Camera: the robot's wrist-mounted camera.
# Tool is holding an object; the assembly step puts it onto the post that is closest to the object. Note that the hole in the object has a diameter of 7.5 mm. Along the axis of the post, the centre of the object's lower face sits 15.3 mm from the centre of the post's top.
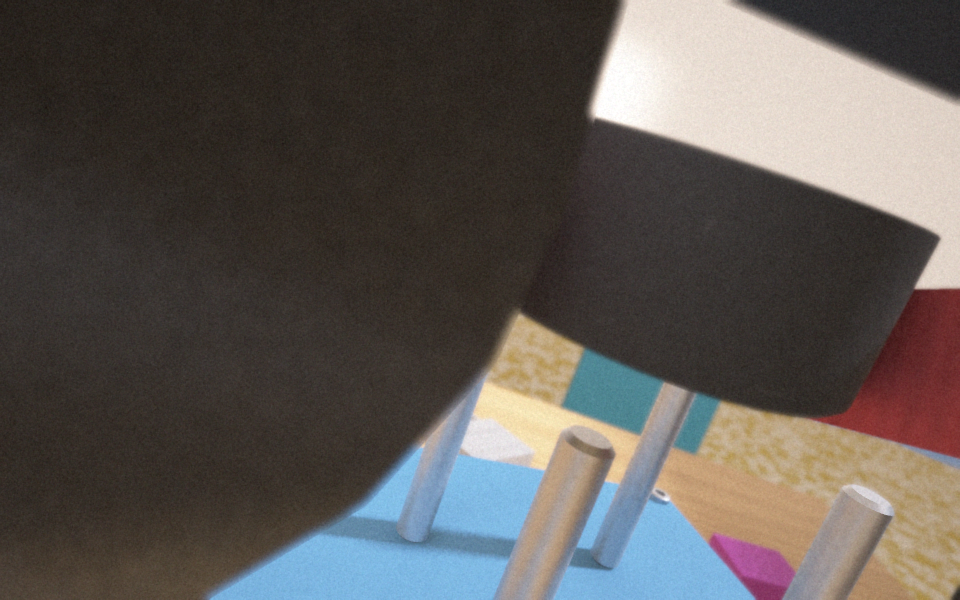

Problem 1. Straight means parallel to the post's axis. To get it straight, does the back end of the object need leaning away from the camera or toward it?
Away from the camera

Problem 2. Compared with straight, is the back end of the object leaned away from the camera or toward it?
Toward the camera

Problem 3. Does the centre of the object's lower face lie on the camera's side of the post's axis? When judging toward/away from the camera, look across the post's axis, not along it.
No

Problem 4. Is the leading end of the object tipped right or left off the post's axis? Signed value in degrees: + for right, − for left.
0
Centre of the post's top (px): (591, 436)
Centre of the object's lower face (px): (642, 319)
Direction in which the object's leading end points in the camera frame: [-0.31, 0.91, 0.26]
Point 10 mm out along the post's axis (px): (622, 361)
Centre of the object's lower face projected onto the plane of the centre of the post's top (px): (594, 433)
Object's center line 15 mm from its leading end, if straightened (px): (694, 195)
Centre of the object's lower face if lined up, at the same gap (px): (639, 320)
